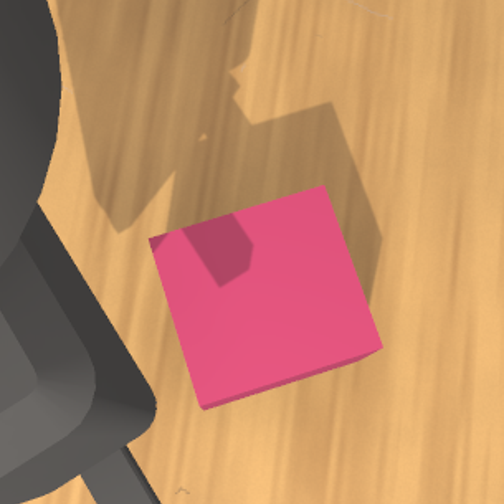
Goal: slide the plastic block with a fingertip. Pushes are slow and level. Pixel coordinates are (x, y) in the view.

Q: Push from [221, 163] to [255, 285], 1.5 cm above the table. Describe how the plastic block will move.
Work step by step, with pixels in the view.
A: In the view, it goes mostly down.
The center of mass is at [260, 304].
The push's line passes through the center of mass.
Pushing down, through the center of mass, slides it with almost no turn.
Answer: It slides along with almost no turn.
